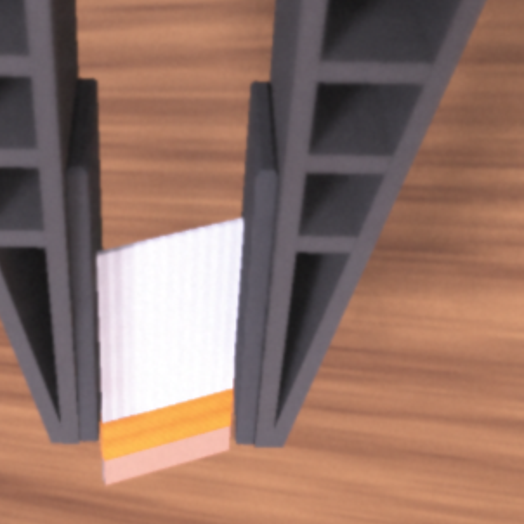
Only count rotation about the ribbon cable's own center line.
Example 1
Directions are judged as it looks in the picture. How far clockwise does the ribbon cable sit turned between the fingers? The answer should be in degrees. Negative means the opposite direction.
-22
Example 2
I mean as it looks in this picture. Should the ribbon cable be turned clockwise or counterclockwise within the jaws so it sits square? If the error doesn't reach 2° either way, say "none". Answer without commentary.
Clockwise
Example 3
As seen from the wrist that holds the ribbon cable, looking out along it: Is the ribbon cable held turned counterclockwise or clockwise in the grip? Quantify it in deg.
22° counterclockwise
